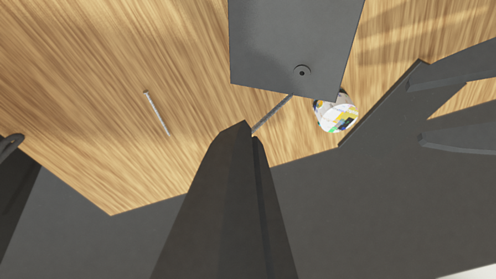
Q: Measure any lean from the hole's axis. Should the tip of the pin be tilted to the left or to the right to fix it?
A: The tip should be tilted to the left.
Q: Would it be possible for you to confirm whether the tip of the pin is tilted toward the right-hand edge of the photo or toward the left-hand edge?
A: It is tilted toward the right-hand edge.
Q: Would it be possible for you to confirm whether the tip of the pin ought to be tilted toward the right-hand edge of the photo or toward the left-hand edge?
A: It ought to be tilted toward the left-hand edge.
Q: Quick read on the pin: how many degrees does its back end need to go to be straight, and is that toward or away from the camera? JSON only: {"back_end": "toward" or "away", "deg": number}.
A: {"back_end": "away", "deg": 5.1}
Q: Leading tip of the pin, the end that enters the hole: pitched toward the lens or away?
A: Away
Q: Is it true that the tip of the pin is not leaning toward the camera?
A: Yes
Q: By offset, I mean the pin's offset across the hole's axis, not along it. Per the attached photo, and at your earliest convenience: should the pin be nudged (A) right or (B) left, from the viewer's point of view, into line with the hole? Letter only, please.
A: A
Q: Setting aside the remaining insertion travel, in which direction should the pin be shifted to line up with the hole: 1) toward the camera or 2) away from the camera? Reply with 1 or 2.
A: 1
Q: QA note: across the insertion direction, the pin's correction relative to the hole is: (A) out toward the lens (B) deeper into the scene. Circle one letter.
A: A
